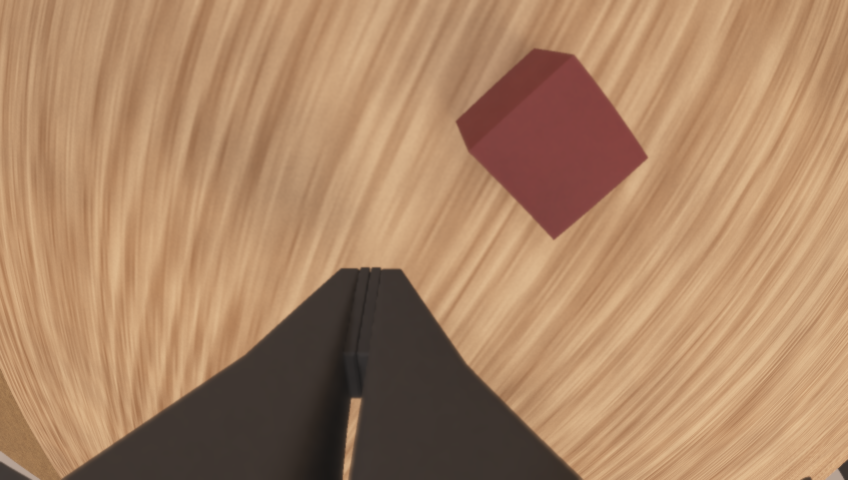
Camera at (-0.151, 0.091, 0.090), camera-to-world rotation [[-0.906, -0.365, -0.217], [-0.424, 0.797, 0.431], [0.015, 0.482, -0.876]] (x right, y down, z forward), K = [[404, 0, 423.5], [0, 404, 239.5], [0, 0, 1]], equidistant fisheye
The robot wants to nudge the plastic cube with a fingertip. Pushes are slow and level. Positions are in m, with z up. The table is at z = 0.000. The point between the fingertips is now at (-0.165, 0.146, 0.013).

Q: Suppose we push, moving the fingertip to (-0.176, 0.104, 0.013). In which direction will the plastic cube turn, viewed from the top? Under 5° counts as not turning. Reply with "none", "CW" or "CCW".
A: CW
